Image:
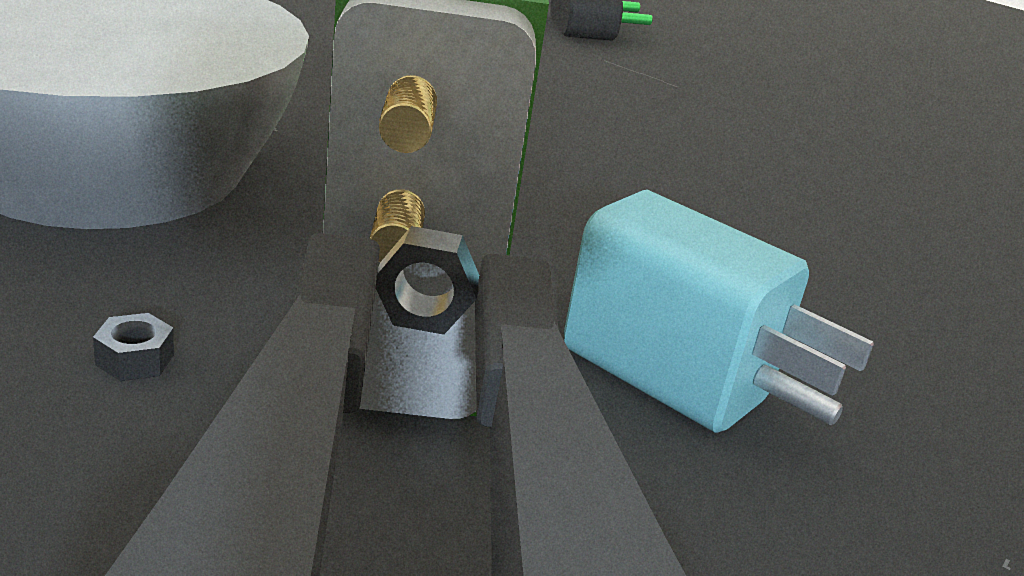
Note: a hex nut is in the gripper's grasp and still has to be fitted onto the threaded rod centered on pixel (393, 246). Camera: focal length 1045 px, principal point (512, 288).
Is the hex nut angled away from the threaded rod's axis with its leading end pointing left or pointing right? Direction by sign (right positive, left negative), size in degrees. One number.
+5.3
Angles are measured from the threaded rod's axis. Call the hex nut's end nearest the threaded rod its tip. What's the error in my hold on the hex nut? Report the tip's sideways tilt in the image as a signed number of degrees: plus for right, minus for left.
5.3°
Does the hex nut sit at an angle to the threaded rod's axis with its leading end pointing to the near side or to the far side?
Far side
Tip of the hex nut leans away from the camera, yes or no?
Yes
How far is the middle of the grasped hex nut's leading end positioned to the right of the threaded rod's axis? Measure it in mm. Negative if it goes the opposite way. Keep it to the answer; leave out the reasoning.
+6.1
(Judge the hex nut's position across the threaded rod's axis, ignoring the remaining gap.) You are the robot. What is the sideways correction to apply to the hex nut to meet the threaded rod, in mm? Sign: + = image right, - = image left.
-6.1 mm
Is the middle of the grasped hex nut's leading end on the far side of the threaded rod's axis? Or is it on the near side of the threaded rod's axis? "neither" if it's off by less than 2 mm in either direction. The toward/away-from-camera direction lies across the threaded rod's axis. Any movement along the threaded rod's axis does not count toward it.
Near side
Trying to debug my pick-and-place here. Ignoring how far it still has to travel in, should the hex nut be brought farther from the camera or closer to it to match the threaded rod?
Farther
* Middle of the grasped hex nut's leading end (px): (431, 270)
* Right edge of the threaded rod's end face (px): (418, 250)
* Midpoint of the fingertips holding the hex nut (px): (428, 274)
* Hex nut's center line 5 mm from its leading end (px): (426, 284)
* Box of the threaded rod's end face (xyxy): [369, 224, 418, 267]
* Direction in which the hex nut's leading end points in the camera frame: [0.08, -0.42, 0.91]
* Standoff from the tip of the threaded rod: 11.5 mm
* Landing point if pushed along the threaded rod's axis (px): (436, 234)
